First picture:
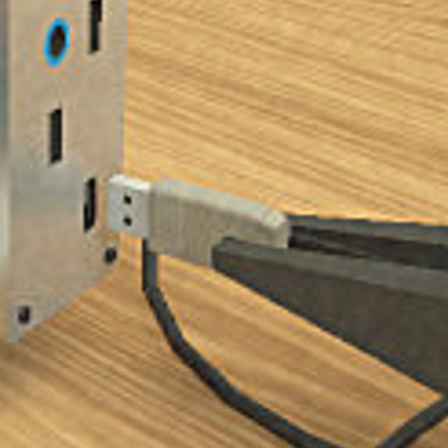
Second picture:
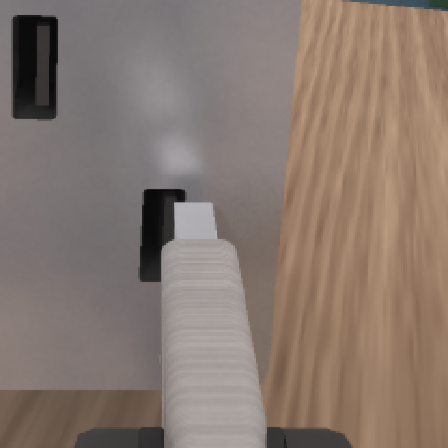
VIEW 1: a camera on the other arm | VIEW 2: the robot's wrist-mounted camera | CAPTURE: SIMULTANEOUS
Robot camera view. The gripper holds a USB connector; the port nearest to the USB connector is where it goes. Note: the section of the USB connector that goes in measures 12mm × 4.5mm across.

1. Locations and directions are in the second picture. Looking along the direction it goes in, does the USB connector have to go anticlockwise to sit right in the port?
No

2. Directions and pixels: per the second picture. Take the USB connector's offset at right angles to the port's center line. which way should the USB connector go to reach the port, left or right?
left

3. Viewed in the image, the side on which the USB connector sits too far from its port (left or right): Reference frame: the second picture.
Right

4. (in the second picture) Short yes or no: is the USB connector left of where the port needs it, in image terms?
No

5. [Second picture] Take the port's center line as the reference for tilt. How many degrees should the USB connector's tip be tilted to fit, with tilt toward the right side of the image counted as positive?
-3°

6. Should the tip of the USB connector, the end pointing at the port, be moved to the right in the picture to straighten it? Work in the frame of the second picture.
No

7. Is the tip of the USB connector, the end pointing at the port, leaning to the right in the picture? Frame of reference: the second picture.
Yes
